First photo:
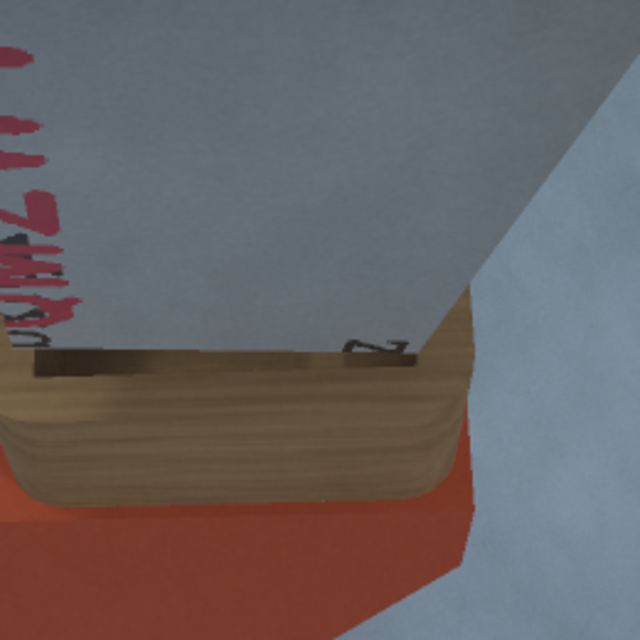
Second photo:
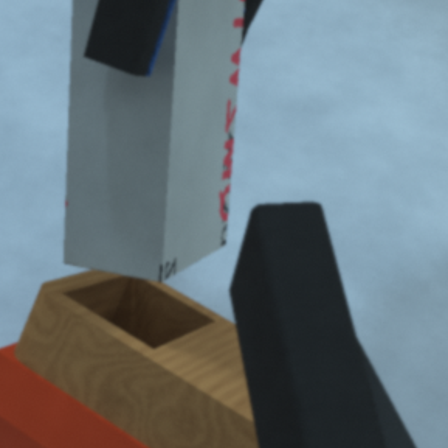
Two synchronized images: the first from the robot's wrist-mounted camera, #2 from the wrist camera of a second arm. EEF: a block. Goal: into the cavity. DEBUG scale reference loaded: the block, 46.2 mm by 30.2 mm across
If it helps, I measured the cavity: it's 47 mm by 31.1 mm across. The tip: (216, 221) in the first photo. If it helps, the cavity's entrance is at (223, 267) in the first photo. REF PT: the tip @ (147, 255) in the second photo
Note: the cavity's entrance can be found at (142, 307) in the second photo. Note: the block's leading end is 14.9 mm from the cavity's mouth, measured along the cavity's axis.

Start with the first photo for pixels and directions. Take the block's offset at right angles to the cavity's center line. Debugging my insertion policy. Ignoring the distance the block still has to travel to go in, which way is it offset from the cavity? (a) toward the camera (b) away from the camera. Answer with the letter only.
a
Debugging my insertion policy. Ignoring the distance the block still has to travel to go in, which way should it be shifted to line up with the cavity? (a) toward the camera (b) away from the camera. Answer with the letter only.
b
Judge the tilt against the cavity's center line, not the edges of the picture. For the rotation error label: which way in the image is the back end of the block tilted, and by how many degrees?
Right, 5°
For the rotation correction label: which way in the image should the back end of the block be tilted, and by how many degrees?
Left, 5°
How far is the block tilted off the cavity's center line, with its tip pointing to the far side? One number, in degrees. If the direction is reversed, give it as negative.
19
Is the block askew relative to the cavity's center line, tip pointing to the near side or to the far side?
Far side
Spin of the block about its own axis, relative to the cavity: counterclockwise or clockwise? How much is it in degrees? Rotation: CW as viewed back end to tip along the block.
0°
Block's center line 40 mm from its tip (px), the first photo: (243, 43)
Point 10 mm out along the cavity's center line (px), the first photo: (219, 213)
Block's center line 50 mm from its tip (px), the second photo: (157, 82)
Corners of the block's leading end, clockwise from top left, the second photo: (65, 264), (136, 231), (223, 246), (160, 282)
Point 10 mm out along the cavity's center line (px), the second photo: (155, 278)
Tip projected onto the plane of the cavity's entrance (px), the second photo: (127, 299)
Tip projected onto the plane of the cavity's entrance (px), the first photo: (223, 301)
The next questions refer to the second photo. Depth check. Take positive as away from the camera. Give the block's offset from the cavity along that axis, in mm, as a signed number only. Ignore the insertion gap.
+1.7
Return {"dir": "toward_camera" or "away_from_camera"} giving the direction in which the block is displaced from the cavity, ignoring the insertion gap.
{"dir": "away_from_camera"}
